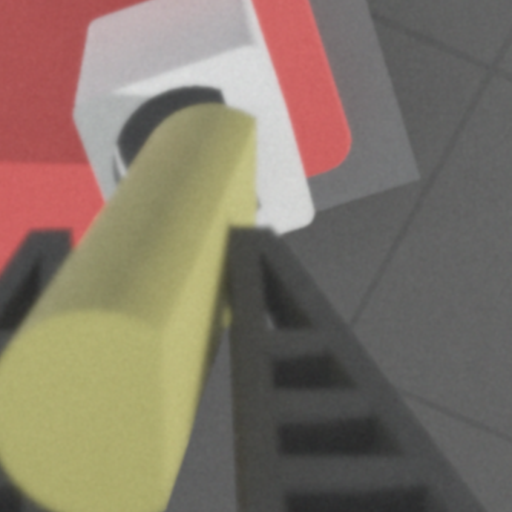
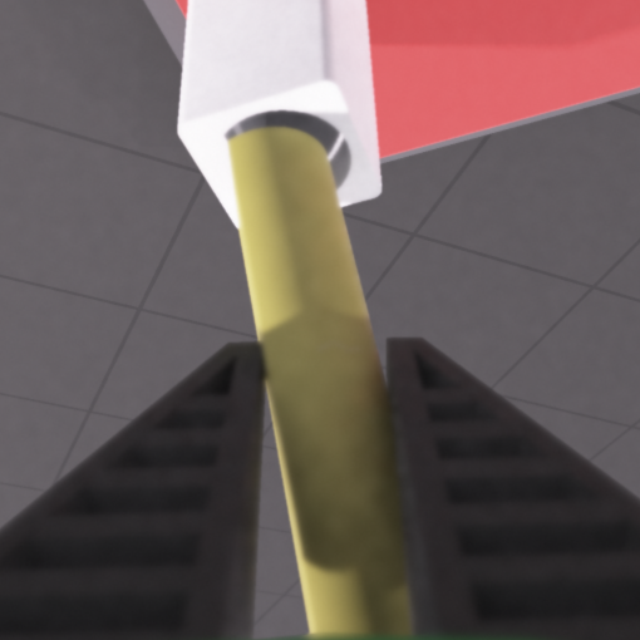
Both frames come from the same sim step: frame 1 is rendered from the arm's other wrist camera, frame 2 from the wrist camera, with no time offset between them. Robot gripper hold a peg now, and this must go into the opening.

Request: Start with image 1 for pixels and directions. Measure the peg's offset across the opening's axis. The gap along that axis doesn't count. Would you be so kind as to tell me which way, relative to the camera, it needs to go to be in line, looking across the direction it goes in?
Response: Toward the camera

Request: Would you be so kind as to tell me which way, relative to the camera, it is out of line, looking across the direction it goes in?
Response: Away from the camera

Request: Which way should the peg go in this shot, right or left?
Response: It should go left.

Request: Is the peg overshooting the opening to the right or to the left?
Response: right

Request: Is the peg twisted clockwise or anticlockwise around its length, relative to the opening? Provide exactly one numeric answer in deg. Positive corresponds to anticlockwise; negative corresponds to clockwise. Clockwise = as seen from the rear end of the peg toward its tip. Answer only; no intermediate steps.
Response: -18

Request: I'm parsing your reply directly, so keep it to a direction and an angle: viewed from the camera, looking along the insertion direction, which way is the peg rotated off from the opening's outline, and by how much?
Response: clockwise 18°

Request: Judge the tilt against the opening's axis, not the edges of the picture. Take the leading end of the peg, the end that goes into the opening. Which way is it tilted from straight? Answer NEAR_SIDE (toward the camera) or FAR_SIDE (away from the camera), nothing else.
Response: FAR_SIDE

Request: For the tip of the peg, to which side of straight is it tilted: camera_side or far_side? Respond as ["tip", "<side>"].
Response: ["tip", "far_side"]

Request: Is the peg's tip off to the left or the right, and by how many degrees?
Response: The right, 8°

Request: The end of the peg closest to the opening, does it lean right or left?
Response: It leans right.
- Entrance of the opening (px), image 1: [194, 164]
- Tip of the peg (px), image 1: [213, 177]
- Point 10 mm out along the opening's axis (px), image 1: [196, 197]
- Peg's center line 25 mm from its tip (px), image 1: [174, 259]
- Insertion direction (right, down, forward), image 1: [0.08, -0.35, 0.93]
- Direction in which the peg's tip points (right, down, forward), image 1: [0.23, -0.31, 0.92]
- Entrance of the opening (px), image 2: [283, 162]
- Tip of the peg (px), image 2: [267, 173]
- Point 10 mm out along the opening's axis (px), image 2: [283, 227]
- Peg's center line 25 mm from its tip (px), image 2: [305, 361]
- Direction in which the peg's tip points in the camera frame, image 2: [-0.19, -0.81, 0.56]
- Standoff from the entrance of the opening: 2 mm
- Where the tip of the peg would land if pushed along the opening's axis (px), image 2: [267, 158]
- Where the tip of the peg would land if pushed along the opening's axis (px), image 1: [213, 169]
